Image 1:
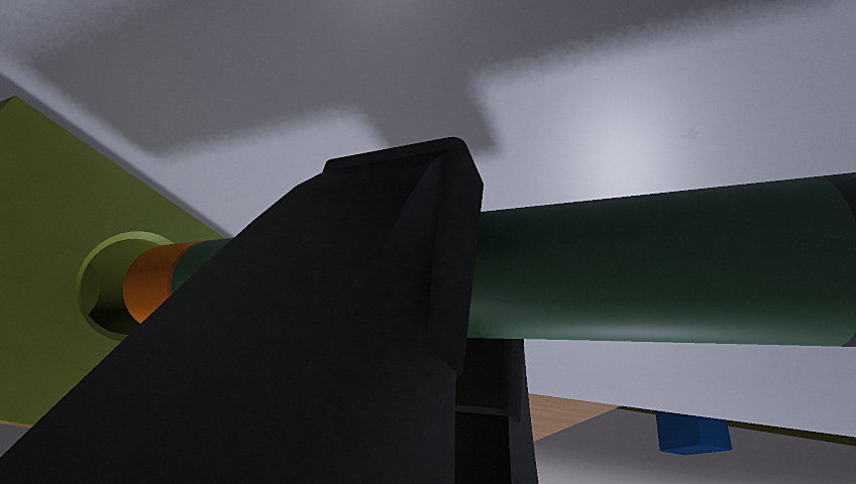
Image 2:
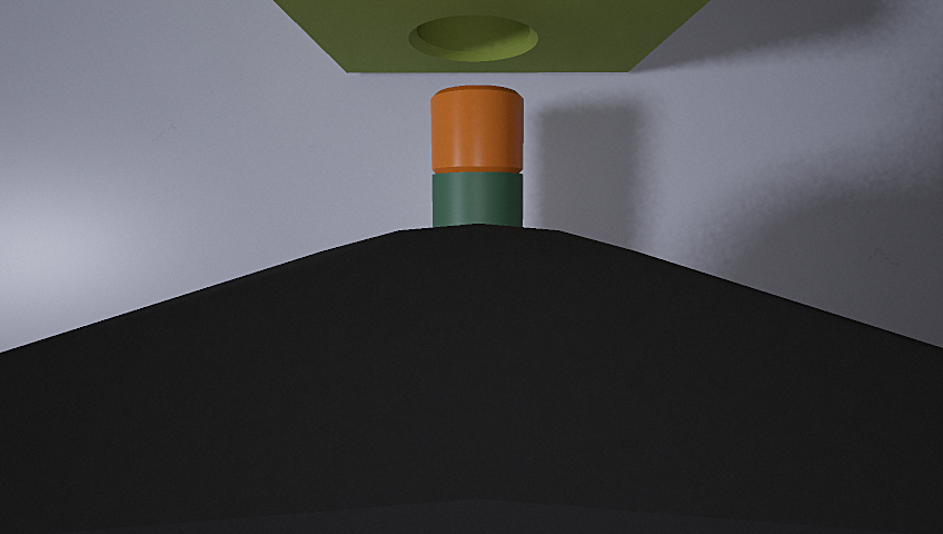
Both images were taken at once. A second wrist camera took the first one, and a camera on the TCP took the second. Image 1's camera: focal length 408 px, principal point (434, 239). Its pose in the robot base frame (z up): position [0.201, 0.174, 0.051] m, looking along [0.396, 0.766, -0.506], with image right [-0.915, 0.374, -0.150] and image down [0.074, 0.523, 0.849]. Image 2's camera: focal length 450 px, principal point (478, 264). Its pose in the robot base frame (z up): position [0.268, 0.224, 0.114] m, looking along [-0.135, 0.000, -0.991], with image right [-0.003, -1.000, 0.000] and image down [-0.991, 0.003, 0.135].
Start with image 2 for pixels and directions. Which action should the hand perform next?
It's lined up and straight, so push it straight in.
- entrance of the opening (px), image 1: (141, 285)
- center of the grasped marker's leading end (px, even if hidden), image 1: (166, 287)
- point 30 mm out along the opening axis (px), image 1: (238, 281)
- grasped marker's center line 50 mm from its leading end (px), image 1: (366, 278)
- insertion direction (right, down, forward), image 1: [-0.92, 0.07, 0.40]
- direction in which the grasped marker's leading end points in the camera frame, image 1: [-0.91, 0.07, 0.40]
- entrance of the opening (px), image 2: (473, 41)
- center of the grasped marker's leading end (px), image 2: (477, 95)
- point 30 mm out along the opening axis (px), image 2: (474, 200)
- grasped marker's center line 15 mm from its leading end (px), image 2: (477, 175)
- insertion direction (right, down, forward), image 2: [0.00, -0.99, -0.13]
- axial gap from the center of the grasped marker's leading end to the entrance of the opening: 10.1 mm
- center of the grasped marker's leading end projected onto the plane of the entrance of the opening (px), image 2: (476, 39)
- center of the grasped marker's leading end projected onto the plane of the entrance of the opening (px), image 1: (136, 288)
